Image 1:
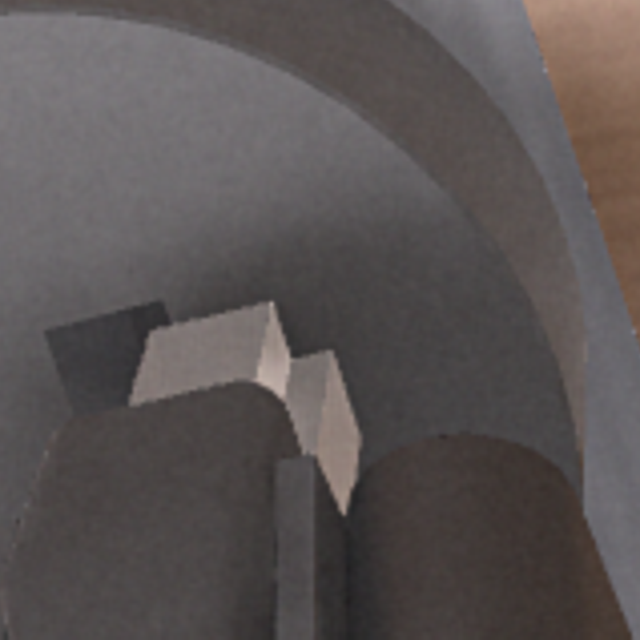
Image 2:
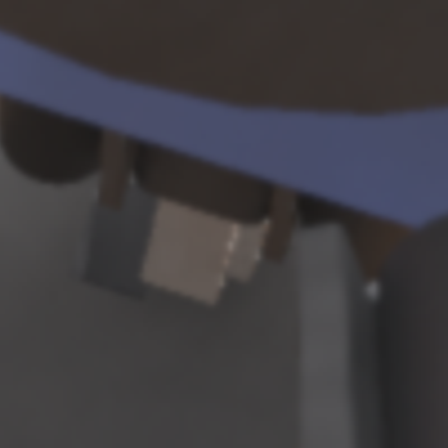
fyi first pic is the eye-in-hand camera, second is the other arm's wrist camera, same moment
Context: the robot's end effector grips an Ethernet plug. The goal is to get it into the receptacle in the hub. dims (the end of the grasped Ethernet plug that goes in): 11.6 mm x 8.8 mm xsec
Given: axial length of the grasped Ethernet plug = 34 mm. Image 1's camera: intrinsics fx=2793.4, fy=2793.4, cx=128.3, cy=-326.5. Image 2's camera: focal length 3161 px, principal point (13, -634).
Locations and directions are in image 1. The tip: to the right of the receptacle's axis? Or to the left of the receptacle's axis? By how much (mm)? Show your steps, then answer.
Tip at (245, 414), receptacle at (139, 415)
Gap along the axis ≈ 2.6 mm
Pushed straight in, it lands at (251, 392)
Its miss has a component of 100.4 px right
Scale that way ≈ 18.95 px/mm
Offset = 100.4 / 18.95 = 5.3 mm
=> 5.3 mm right
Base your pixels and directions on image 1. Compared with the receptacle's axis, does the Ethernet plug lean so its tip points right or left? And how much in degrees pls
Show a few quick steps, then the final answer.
Tip at (245, 414)
20 mm back along its center line: (201, 623)
If it were straight, that would be at (188, 618)
The difference has a component of 13.8 px right
At about 22.4 px/mm, that's 13.8 / 22.4 = 0.6 mm
Its tail end leans asin(0.6 / 20) = 2° that way, so its tip points left
=> 2° left
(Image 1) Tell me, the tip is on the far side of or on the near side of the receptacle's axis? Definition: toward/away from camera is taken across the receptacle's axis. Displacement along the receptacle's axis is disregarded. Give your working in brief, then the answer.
Image 1: tip at (245, 414), receptacle at (139, 415)
Image 2: tip at (195, 240), receptacle at (122, 235)
Let g be the gap along the axis, d the offset away from image 1's camera, and s the offset to the right in image 1
s ≈ 5.3 mm
In image 1 it looks -1.9 mm out along the axis: 0.47 g + 0.88 d - 0.03 s = -1.9
In image 2 it looks 0.9 mm out along the axis: 0.62 g - 0.59 d - 0.52 s = 0.9
Solving: g = 2.7 mm, d = -3.4 mm
=> Near side
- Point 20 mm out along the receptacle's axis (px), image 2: (151, 86)
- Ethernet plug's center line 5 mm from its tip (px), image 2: (204, 205)
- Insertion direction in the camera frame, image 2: [-0.10, 0.79, 0.60]
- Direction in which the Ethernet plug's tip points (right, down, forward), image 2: [-0.12, 0.78, 0.62]
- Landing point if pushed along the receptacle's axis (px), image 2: (191, 259)
